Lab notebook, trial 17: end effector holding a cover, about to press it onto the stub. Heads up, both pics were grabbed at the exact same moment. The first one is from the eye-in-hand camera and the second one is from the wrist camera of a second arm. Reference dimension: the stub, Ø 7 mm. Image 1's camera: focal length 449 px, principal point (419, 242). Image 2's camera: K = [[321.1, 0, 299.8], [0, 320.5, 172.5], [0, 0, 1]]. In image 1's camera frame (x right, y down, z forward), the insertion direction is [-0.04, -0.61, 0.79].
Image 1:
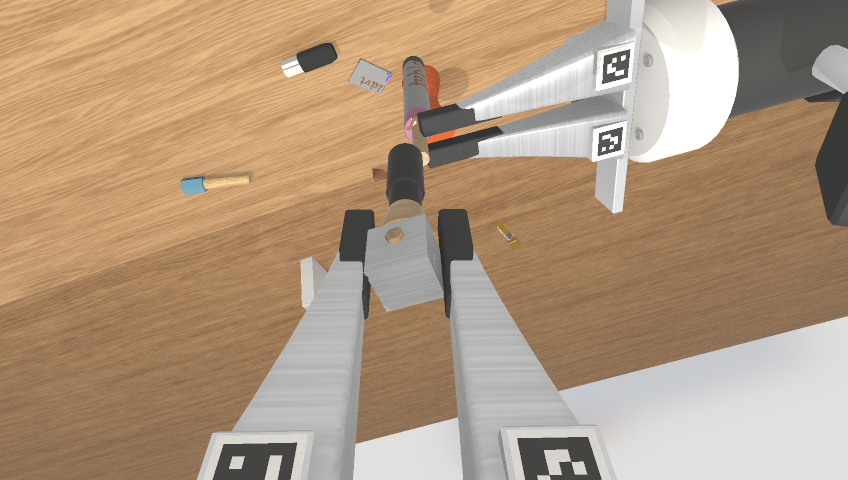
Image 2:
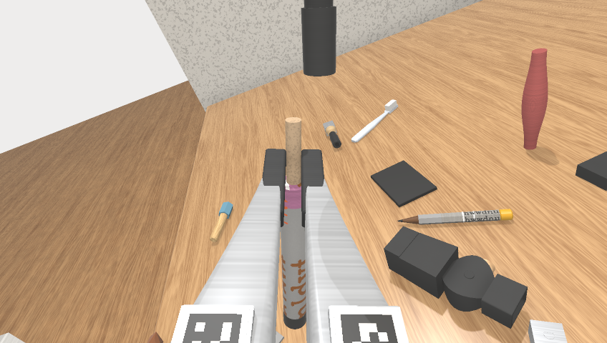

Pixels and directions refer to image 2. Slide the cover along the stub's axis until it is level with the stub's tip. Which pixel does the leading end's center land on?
(318, 115)
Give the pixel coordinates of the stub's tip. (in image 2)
(293, 119)
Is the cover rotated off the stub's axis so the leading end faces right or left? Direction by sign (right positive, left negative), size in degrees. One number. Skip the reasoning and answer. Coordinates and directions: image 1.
1
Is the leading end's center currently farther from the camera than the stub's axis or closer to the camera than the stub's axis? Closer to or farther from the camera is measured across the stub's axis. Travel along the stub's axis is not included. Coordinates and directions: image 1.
closer
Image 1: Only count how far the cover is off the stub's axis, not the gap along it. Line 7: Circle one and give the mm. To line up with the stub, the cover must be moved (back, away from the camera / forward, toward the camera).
Back, away from the camera, 10.2 mm
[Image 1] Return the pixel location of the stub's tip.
(421, 159)
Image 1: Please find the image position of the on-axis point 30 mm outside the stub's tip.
(424, 195)
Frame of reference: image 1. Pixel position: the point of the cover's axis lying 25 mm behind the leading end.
(405, 194)
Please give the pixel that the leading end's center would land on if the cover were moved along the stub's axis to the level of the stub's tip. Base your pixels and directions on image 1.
(404, 138)
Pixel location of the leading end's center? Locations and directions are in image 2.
(319, 72)
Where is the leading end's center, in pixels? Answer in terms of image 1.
(405, 158)
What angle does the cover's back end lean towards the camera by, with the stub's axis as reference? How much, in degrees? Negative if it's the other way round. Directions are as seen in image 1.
-3
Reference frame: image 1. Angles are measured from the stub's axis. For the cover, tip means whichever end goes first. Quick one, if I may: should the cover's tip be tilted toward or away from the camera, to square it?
Away
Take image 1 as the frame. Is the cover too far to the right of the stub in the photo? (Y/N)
N
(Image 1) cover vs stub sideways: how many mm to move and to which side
6.6 mm, right
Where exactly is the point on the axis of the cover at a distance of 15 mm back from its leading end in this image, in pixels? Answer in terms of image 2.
(319, 33)
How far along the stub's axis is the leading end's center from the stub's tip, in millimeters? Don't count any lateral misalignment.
18.5 mm
